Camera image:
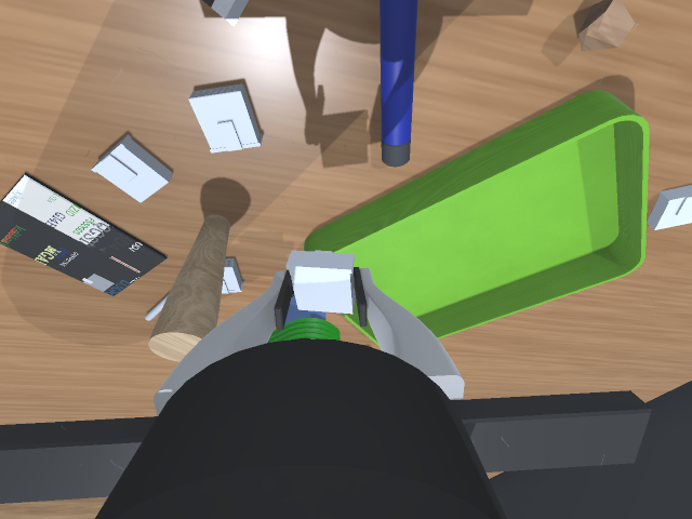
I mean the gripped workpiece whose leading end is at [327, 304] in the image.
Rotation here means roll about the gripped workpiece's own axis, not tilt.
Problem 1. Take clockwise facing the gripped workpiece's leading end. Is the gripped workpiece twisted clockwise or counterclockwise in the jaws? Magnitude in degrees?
Counterclockwise, 11 deg

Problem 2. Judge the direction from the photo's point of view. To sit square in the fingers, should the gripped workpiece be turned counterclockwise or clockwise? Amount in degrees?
Counterclockwise, 11 deg

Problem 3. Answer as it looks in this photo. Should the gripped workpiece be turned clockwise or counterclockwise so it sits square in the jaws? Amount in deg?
Counterclockwise, 11 deg

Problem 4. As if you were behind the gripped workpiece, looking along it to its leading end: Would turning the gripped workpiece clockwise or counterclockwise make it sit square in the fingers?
Counterclockwise
